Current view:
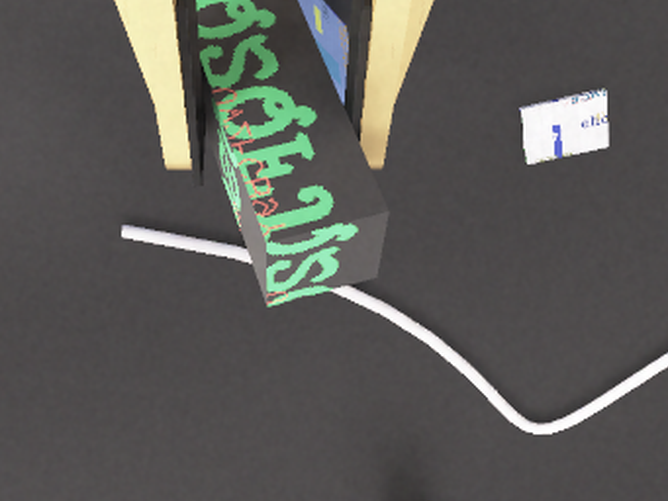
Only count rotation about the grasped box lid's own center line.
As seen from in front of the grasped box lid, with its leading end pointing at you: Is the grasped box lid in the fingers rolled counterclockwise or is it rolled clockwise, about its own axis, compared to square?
clockwise

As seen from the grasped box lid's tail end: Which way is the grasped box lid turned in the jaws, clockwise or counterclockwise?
counterclockwise

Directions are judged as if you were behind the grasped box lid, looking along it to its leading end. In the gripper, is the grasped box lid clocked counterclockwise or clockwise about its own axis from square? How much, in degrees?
counterclockwise, 17°

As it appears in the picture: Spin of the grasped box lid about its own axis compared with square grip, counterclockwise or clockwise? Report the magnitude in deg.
counterclockwise, 17°
